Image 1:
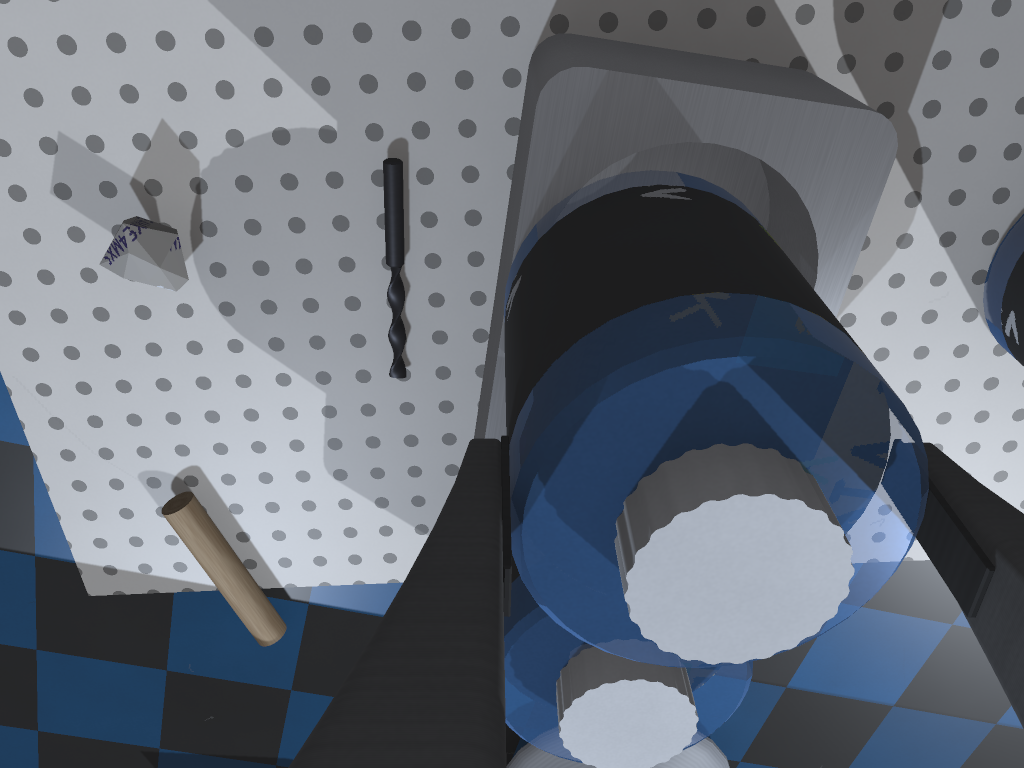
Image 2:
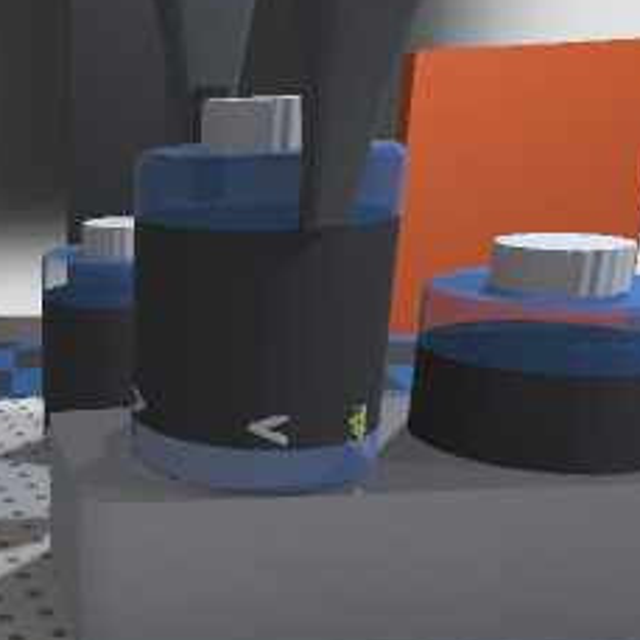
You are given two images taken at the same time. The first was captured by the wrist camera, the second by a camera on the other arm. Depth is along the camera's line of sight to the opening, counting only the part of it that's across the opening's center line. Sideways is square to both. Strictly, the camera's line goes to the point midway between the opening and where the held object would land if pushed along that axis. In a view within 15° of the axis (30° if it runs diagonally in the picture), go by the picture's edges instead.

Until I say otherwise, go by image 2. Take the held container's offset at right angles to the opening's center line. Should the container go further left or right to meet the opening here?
left
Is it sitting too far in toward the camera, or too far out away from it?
Too far in toward the camera
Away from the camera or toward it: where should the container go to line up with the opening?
Away from it
